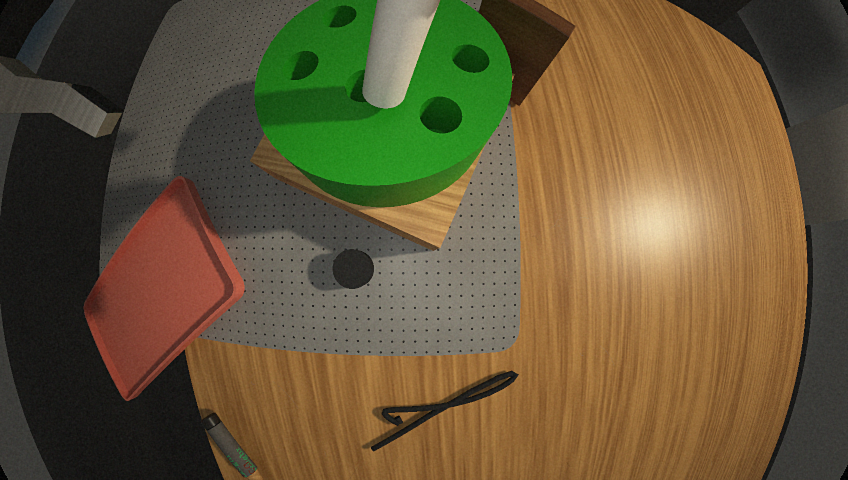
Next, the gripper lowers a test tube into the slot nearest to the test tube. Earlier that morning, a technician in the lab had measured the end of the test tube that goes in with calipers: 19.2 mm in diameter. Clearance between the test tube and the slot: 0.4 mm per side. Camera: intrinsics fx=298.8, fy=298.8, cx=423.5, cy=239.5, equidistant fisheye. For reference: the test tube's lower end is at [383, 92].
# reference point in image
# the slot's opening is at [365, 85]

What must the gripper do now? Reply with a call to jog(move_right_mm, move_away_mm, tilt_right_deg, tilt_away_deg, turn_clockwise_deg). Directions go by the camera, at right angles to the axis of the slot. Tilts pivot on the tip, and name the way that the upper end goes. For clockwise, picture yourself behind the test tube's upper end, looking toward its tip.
jog(-7.7, 10.9, -12, -5, 0)

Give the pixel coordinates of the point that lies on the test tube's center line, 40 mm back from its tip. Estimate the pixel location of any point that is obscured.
[401, 24]

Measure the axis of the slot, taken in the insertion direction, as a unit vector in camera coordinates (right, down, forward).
[-0.06, 0.08, 1.00]

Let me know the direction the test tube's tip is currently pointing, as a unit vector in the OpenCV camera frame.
[-0.25, 0.20, 0.95]

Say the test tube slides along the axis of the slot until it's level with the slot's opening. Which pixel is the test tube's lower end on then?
[384, 100]

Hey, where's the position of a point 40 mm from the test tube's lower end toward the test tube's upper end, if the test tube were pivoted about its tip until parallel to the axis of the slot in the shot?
[377, 32]

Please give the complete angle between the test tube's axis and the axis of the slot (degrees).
13°
